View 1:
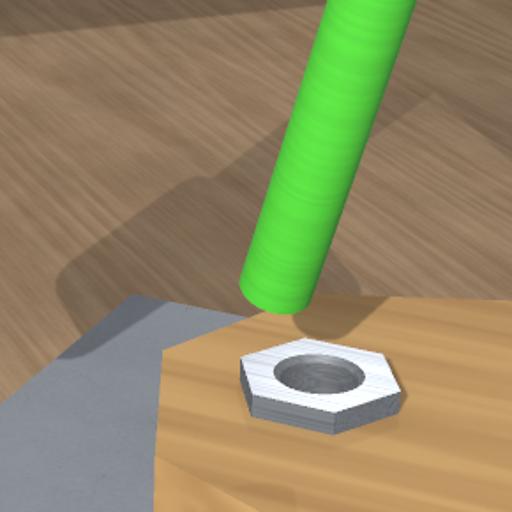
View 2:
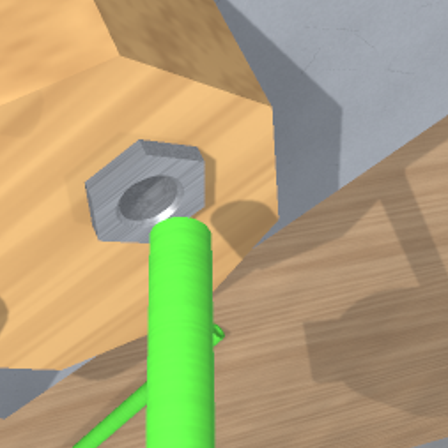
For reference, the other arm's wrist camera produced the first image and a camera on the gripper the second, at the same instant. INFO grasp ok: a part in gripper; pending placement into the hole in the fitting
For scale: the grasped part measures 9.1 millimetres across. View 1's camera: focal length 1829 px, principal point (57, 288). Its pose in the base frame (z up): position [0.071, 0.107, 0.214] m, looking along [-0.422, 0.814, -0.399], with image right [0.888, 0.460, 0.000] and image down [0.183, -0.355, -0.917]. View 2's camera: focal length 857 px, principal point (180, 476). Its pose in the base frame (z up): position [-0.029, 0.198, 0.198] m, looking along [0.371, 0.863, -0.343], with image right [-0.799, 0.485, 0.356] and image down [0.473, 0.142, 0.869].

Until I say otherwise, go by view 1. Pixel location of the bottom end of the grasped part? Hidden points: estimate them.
(275, 288)
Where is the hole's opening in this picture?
(319, 373)
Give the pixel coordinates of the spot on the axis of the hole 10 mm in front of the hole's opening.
(323, 301)
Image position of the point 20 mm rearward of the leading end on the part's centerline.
(318, 161)
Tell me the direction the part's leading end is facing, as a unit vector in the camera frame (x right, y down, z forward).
[-0.16, 0.73, 0.66]
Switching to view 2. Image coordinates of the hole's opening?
(150, 202)
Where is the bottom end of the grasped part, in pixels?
(180, 237)
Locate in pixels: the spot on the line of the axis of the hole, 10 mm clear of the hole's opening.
(172, 251)
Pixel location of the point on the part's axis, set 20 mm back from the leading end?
(180, 356)
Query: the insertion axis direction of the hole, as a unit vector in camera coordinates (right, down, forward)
[-0.36, -0.87, 0.34]
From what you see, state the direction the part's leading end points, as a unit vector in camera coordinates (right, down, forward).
[0.00, -0.92, 0.39]
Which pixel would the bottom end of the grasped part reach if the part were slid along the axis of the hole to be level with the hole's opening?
(148, 168)
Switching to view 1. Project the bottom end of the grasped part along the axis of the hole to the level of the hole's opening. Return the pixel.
(270, 387)
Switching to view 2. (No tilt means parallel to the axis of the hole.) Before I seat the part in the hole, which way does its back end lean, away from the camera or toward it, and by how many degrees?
Toward the camera, by 6.8 degrees.
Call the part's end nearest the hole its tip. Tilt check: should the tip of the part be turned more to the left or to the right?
left
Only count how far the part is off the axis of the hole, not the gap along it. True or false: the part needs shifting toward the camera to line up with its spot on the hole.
False
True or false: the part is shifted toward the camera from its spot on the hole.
True
